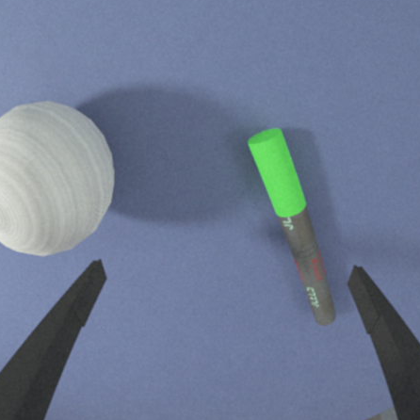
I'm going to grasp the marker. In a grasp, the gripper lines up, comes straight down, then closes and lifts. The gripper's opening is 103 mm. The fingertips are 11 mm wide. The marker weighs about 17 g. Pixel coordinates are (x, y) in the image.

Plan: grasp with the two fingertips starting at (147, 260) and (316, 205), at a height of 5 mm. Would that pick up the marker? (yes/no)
yes
